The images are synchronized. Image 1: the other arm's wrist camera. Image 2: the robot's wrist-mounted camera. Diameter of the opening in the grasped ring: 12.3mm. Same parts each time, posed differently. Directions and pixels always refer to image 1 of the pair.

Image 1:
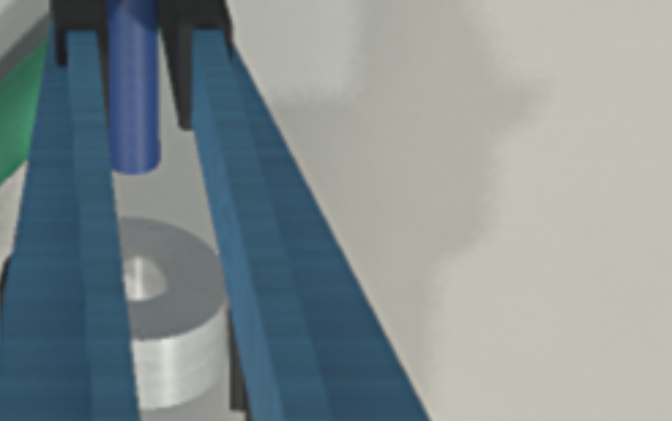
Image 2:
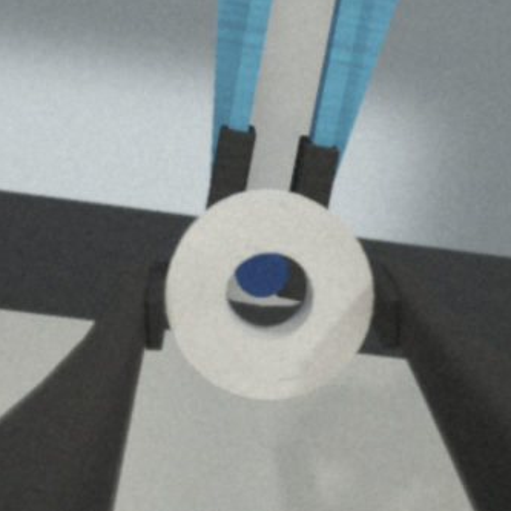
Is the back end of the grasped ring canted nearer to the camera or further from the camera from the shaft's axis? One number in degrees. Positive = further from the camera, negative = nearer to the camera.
0.0
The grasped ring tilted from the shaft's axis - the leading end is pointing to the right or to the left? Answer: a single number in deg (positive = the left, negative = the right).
0.0
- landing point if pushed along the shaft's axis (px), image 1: (130, 157)
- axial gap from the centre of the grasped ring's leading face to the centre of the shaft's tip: 19.3 mm

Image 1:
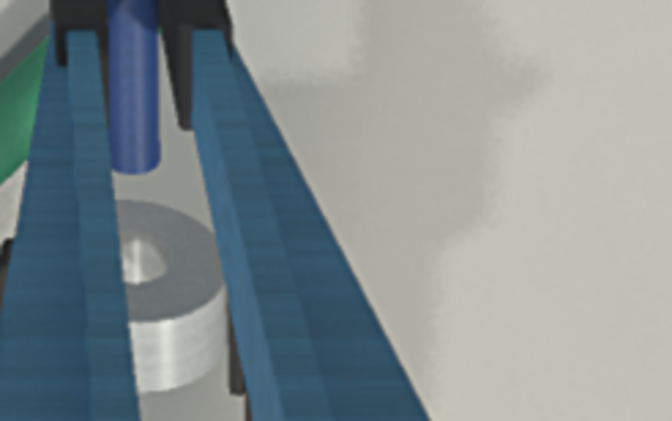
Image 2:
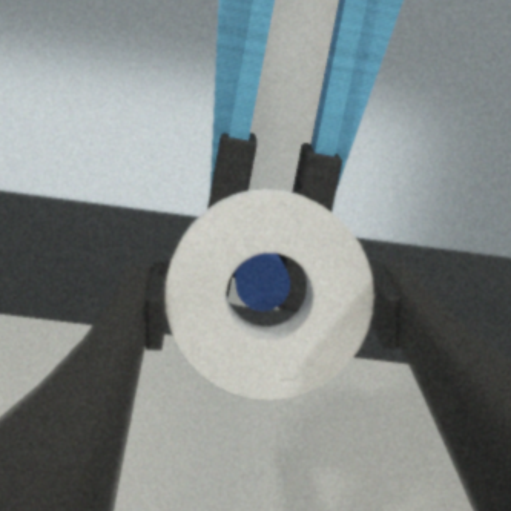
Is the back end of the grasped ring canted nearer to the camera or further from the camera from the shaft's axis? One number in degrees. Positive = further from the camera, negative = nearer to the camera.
0.0
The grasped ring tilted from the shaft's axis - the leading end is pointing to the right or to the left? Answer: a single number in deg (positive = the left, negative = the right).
0.0
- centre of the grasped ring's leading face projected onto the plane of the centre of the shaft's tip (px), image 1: (129, 163)
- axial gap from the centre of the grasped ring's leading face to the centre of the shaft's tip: 15.3 mm

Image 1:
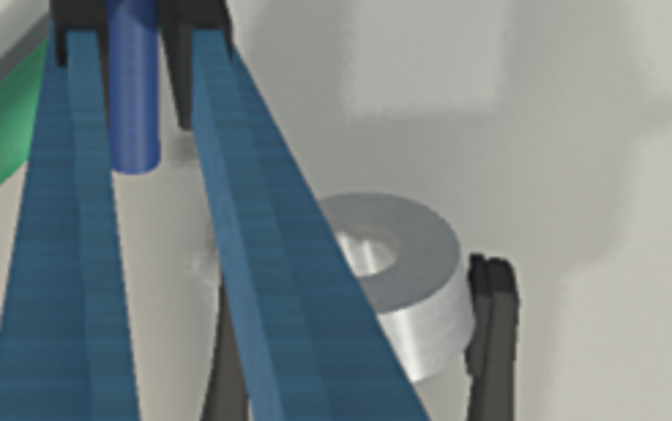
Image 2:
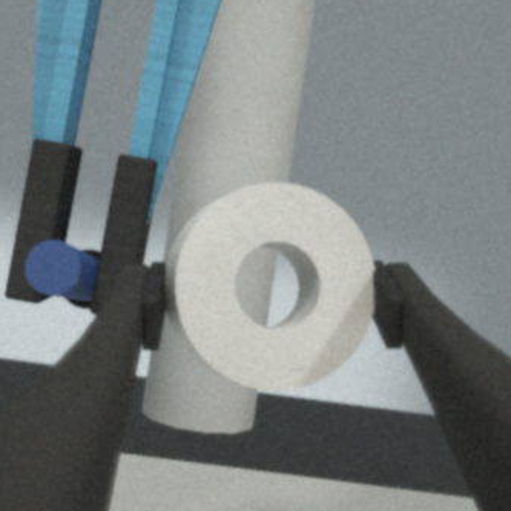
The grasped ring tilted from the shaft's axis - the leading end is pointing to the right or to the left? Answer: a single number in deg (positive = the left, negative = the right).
11.9
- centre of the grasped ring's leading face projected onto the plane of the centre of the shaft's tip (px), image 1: (358, 164)
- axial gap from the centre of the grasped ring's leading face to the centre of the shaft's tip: 13.8 mm

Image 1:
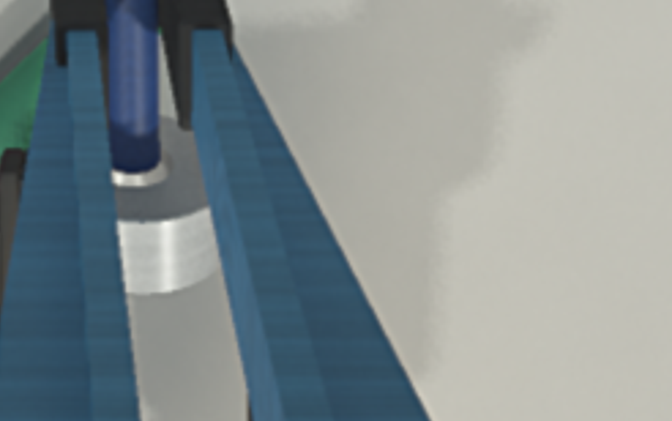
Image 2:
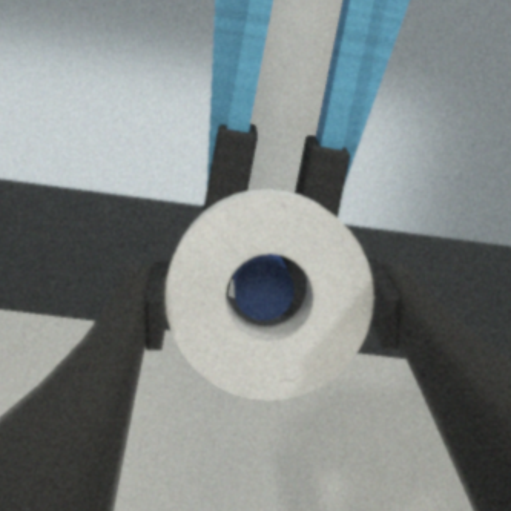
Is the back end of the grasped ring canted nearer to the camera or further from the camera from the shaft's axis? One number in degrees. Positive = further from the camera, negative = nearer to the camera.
0.3
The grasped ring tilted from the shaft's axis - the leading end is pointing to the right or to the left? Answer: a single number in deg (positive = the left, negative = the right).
0.0
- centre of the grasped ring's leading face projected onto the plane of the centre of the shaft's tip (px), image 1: (132, 160)
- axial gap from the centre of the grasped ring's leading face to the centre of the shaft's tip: 0.2 mm

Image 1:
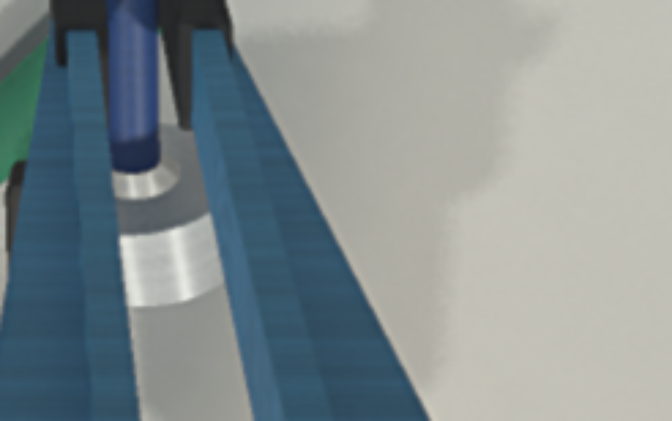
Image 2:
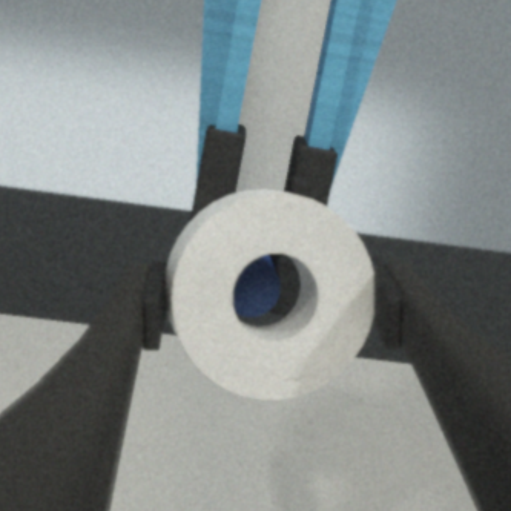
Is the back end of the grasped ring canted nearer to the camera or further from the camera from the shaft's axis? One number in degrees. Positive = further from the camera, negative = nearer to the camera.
-0.5
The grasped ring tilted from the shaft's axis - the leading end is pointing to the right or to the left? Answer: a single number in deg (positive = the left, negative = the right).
8.6
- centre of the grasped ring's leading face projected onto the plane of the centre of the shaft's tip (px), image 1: (139, 160)
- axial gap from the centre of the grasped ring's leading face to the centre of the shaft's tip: 2.3 mm

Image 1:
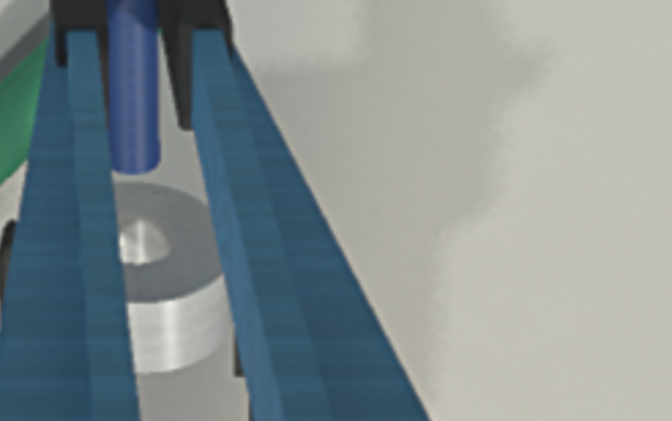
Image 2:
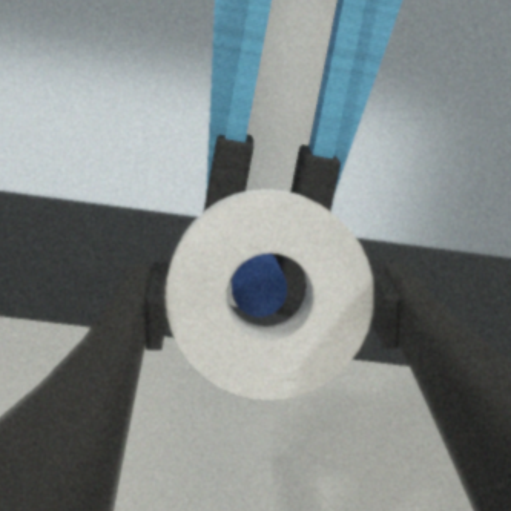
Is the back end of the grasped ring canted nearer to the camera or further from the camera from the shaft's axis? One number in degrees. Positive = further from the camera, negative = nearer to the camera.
0.3
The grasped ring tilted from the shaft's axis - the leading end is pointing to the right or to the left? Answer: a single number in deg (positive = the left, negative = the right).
0.7
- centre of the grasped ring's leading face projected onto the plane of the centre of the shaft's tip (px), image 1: (132, 165)
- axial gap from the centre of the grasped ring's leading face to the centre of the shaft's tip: 11.7 mm
